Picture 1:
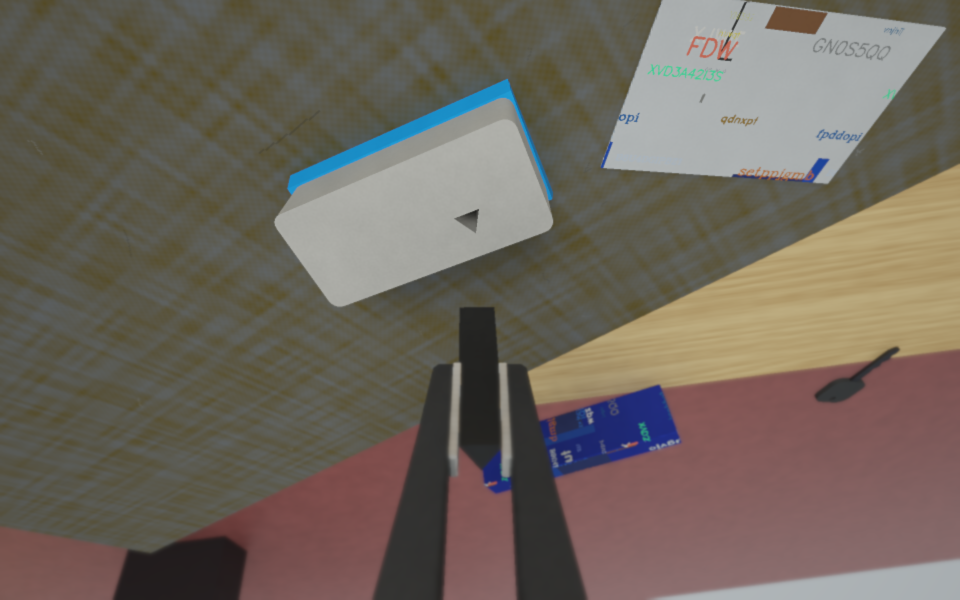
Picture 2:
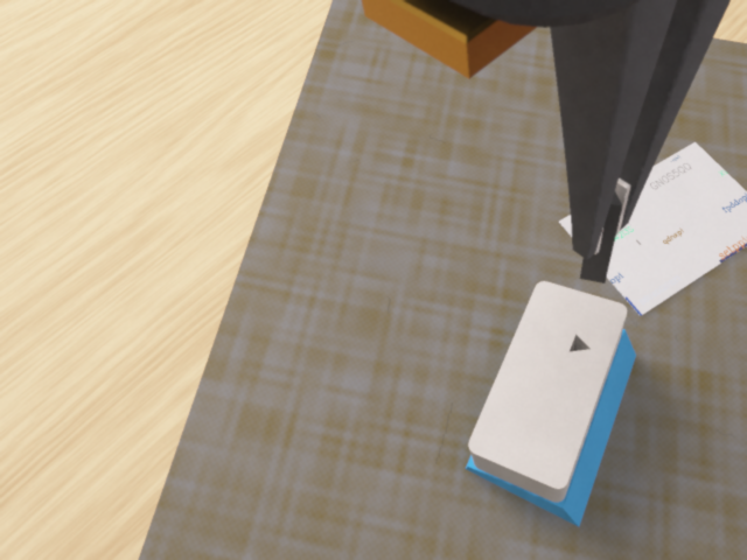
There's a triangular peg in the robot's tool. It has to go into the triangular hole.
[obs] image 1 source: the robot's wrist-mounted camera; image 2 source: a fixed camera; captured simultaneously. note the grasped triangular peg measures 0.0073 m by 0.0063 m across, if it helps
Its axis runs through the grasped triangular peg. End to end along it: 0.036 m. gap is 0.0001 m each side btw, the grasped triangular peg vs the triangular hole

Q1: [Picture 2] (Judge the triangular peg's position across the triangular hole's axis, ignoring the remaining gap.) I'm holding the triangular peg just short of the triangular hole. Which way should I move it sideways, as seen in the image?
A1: Left.

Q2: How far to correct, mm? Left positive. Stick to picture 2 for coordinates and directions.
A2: 1.5 mm

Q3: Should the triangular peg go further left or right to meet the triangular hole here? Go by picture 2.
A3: left

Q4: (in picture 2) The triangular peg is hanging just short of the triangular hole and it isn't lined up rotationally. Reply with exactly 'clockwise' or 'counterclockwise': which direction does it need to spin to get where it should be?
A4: counterclockwise

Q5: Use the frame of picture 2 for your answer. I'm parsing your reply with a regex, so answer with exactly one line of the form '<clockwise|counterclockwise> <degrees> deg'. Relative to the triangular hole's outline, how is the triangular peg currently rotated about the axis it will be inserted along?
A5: clockwise 23 deg

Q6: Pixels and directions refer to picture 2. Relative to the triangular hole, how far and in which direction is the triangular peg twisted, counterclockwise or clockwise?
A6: It's twisted 23° clockwise.

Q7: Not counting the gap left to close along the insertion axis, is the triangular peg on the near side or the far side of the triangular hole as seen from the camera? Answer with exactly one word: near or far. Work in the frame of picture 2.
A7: far

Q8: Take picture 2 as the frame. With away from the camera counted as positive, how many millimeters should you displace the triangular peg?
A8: -2.2 mm
